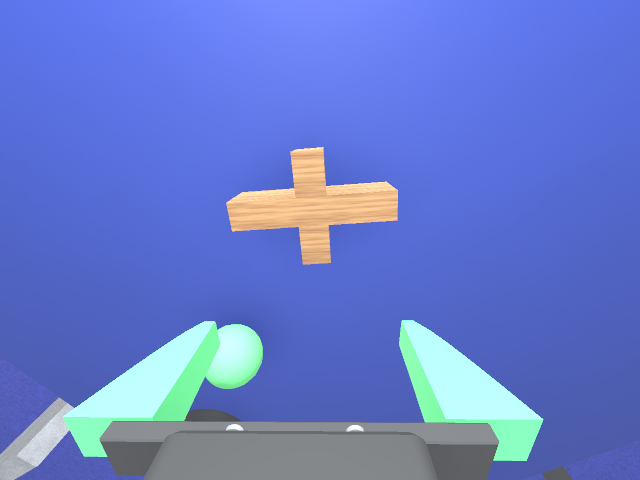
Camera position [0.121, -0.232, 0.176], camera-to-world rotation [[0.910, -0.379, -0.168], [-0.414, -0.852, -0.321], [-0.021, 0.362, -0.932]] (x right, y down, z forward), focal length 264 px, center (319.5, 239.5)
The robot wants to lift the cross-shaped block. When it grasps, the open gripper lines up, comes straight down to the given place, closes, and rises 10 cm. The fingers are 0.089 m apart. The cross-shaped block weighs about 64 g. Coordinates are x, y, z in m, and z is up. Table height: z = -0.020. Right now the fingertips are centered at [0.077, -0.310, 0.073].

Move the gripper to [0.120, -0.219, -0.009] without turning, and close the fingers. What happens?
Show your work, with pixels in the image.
Open fingertips: [247, 120] and [386, 117]
Their height above the table: 0.011 m
Way in: clear.
Between the pads: nothing. They close 0.010 m to the side of it.
Answer: The fingers miss it, and close on air.
